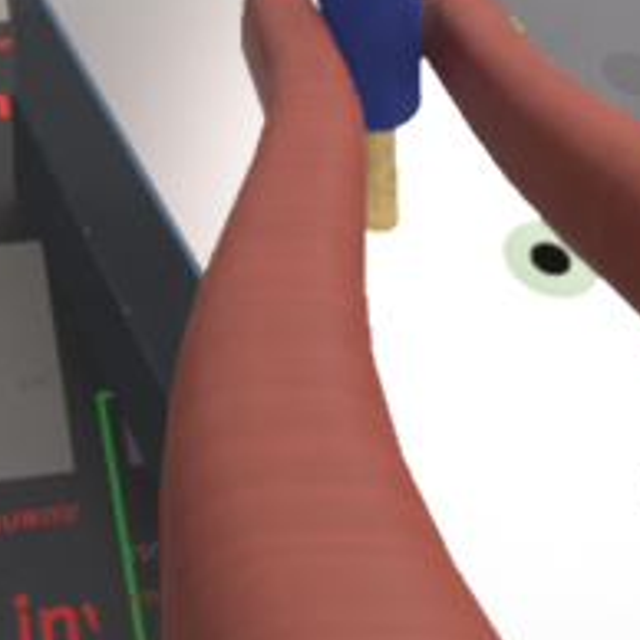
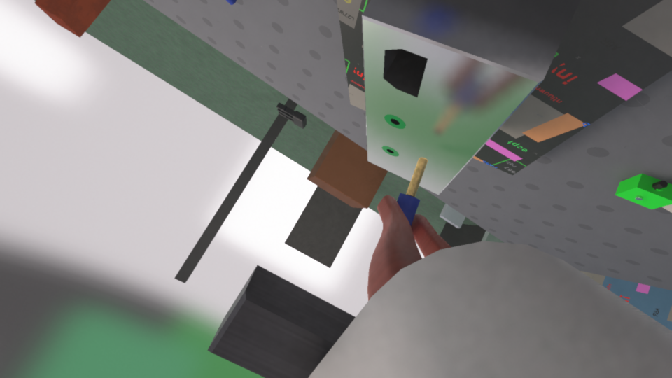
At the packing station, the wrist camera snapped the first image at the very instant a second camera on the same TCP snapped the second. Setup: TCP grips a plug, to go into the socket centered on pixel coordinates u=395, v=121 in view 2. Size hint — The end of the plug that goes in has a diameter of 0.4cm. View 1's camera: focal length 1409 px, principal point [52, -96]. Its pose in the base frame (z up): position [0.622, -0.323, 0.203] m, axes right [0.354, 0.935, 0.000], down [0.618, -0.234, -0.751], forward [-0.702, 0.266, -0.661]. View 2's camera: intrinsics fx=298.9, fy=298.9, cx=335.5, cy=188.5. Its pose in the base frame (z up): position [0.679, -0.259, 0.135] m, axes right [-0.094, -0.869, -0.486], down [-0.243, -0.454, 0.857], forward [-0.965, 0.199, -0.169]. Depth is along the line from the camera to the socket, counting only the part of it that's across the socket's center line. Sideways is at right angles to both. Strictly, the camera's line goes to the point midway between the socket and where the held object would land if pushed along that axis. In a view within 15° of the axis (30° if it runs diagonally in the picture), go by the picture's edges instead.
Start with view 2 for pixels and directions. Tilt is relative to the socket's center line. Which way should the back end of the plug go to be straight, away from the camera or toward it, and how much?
Toward the camera, 8 degrees.
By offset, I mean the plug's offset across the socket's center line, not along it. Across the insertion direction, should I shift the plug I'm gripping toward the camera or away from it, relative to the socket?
I should shift it toward the camera.
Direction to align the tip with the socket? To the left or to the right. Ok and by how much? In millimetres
Left, 18 mm
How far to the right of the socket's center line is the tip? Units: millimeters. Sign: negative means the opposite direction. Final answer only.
+18
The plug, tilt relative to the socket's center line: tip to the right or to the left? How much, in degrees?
Left, 8 deg
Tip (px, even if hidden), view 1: [380, 223]
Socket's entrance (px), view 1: [550, 259]
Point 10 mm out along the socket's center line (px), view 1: [573, 201]
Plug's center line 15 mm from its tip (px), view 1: [375, 120]
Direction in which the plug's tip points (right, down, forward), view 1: [0.17, 0.79, 0.58]
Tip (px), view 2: [423, 158]
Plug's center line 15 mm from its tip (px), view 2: [412, 190]
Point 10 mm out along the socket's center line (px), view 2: [384, 141]
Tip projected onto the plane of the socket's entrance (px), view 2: [430, 145]
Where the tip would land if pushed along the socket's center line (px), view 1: [370, 261]
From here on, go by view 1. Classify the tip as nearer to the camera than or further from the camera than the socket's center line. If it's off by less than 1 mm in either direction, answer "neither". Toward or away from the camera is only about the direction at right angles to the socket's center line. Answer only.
Nearer
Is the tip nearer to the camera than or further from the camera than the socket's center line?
Nearer
